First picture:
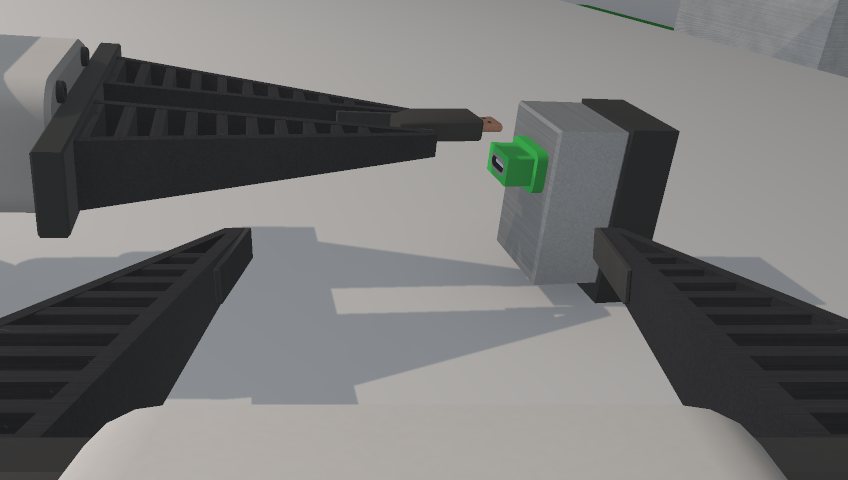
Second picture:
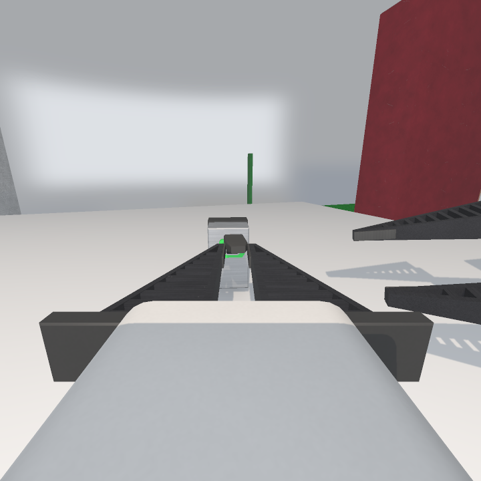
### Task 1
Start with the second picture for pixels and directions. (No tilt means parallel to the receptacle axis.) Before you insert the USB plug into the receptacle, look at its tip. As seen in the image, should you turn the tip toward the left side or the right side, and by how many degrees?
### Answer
The right side, 5 degrees
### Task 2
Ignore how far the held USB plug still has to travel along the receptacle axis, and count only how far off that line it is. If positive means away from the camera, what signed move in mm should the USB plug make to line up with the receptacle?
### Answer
+12 mm
